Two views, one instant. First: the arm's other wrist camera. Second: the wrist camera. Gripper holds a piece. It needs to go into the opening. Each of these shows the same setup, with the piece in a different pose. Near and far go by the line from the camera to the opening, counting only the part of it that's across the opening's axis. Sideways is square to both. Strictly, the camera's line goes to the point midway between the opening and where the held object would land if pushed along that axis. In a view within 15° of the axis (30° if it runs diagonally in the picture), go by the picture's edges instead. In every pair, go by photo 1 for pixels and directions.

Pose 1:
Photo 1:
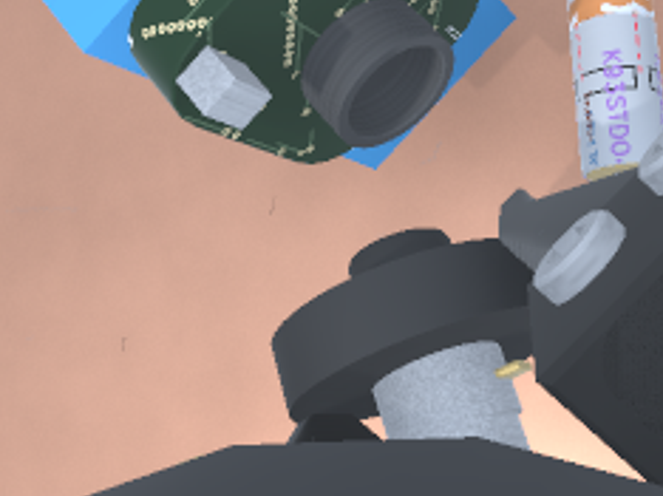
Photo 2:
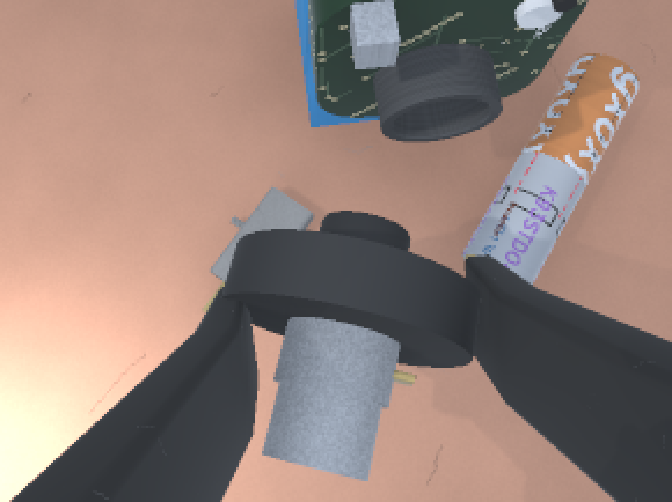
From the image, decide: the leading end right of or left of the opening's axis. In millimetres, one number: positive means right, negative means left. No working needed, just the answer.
-17
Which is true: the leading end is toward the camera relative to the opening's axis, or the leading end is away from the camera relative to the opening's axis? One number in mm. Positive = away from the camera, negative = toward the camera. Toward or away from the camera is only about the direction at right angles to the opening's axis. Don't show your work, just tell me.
3
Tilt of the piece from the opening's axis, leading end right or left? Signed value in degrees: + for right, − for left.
21
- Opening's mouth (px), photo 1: (398, 94)
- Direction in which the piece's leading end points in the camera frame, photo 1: [-0.35, -0.86, 0.37]

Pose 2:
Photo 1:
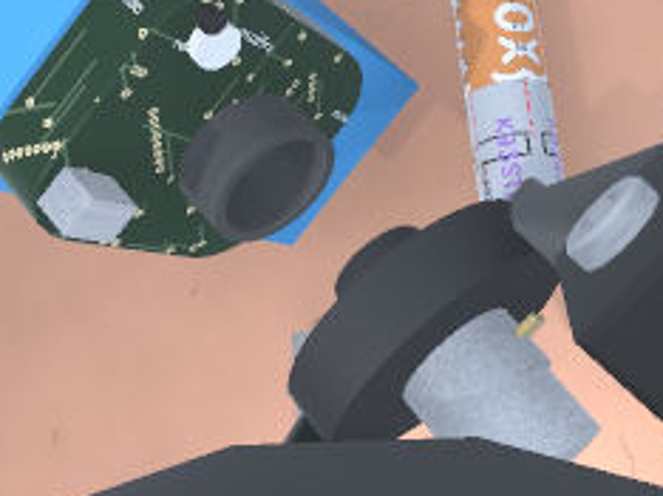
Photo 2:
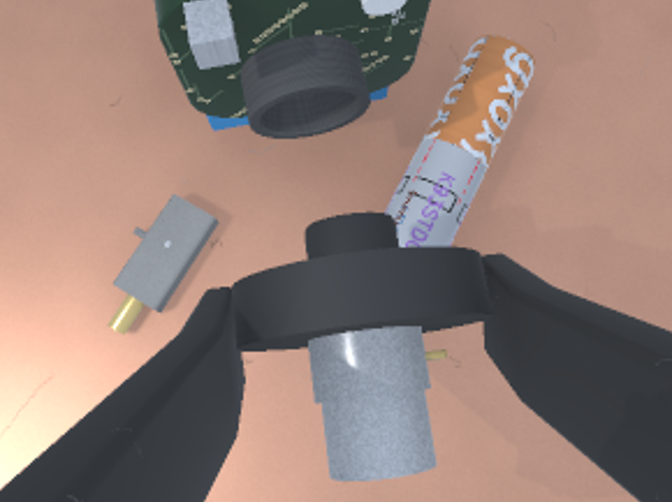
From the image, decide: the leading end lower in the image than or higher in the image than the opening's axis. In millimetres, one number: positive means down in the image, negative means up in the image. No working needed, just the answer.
-3
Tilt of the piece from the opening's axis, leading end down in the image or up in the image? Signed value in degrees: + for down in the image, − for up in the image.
-4
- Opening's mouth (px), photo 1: (278, 187)
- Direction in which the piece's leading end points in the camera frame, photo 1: [-0.66, -0.67, 0.34]

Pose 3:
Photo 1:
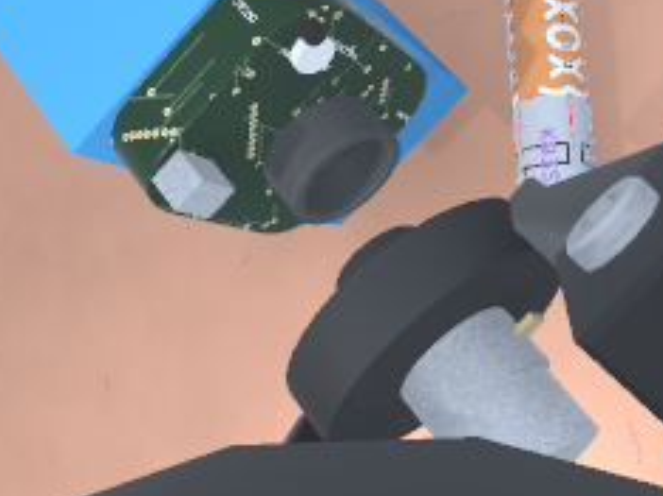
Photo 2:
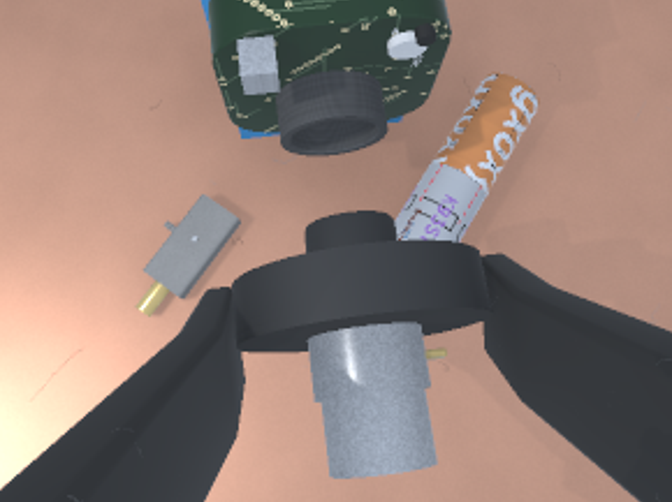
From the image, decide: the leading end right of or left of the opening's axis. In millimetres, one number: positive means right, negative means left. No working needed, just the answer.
-5
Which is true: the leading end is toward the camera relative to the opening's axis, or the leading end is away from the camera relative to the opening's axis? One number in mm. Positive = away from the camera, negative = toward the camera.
-17
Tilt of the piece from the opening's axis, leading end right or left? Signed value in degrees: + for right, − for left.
1
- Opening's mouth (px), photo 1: (349, 179)
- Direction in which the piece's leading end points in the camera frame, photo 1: [-0.64, -0.66, 0.38]

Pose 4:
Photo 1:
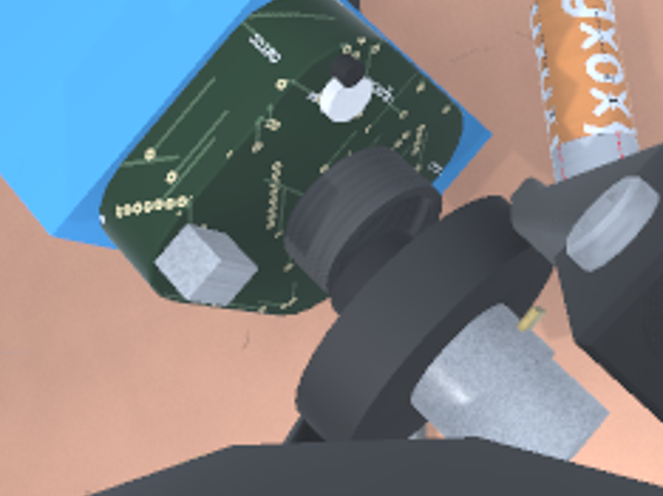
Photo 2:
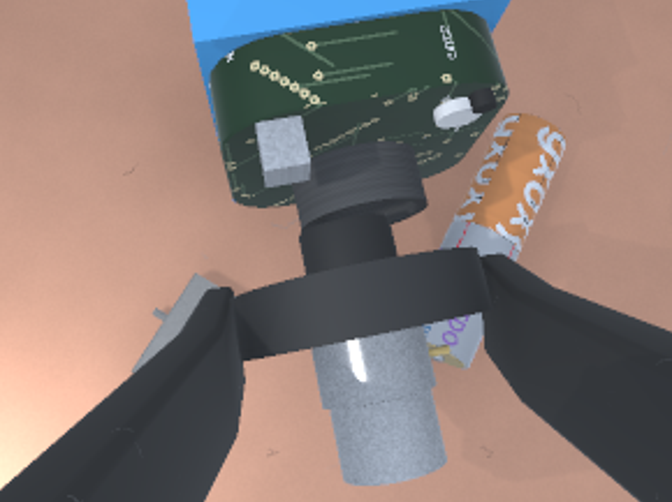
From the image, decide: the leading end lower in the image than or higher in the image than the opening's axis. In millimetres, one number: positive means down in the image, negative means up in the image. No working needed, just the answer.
4
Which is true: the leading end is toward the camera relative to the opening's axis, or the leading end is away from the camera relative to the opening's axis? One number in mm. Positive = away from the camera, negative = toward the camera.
0
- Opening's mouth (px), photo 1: (387, 245)
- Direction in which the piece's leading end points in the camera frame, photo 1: [-0.73, -0.62, 0.28]
